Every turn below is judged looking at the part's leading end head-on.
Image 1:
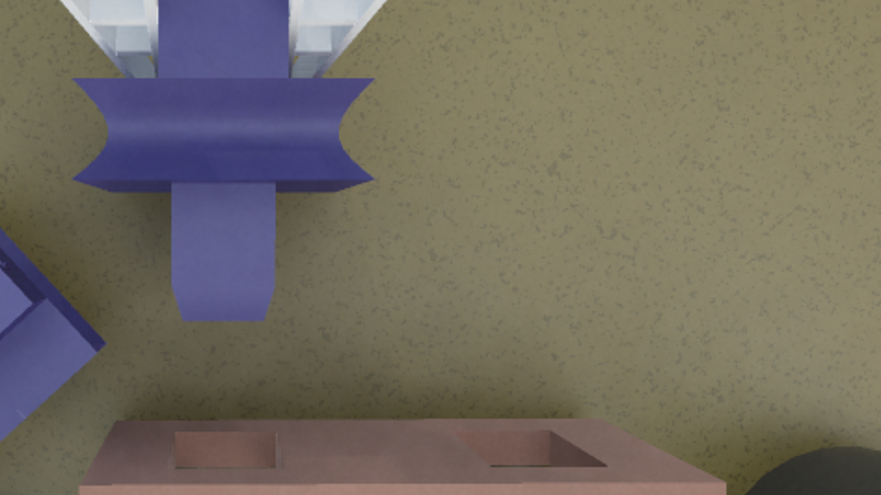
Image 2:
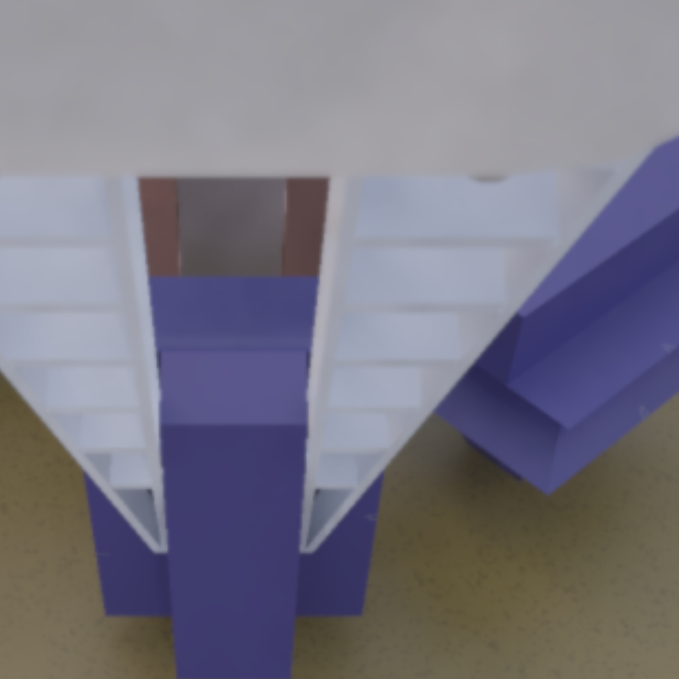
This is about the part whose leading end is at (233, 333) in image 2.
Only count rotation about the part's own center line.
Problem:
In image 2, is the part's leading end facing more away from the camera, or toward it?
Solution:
Away
